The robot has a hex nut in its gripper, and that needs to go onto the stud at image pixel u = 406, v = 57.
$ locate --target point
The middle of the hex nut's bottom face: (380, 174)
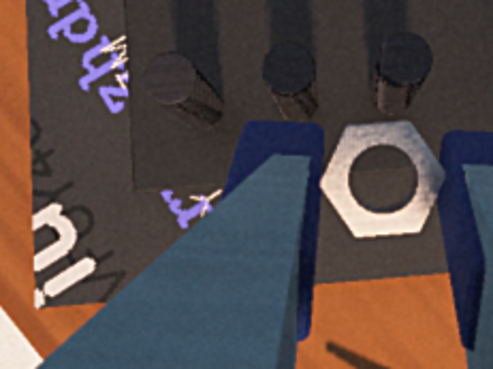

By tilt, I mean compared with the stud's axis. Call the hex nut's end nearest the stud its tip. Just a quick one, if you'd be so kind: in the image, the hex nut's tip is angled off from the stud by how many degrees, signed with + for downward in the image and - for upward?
-10°

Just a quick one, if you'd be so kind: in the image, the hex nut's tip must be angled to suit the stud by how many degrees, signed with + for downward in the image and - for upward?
+10°

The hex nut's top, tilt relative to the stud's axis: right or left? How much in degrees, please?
Left, 1 degree

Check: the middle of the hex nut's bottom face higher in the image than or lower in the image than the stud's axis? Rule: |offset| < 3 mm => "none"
Lower

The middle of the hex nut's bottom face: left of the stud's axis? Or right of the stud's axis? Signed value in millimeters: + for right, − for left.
-4.6

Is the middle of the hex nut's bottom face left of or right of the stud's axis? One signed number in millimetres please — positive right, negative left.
-4.6
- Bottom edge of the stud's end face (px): (406, 84)
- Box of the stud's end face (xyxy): [379, 32, 432, 83]
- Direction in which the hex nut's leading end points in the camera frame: [0.01, -0.03, 1.00]
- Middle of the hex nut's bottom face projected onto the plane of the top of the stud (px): (374, 181)
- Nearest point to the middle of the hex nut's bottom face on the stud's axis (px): (415, 34)
